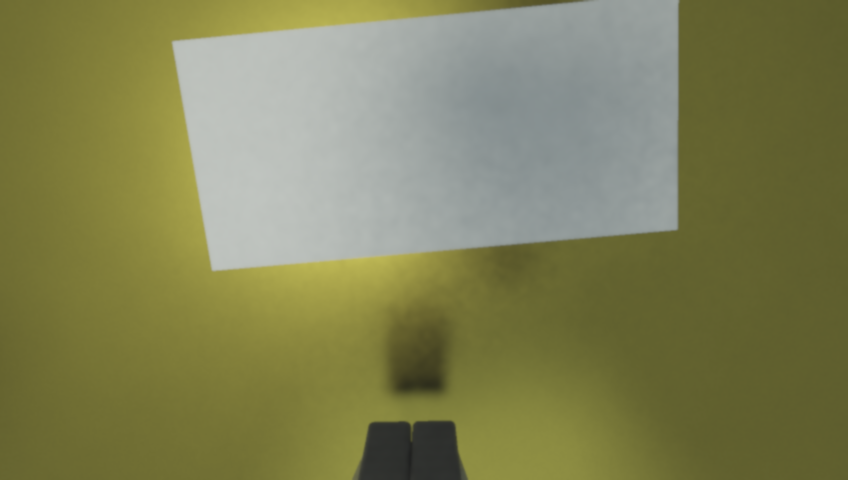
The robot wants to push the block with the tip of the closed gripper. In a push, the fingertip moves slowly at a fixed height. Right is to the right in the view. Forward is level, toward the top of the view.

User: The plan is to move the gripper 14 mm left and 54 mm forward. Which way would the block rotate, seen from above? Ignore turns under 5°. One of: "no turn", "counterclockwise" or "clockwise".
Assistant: clockwise

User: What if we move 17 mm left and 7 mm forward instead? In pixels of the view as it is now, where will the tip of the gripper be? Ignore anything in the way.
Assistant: (323, 426)

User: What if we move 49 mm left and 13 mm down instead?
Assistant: (185, 424)

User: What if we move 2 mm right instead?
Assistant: (425, 461)

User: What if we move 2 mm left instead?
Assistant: (401, 461)

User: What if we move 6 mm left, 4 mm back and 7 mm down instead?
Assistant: (383, 459)
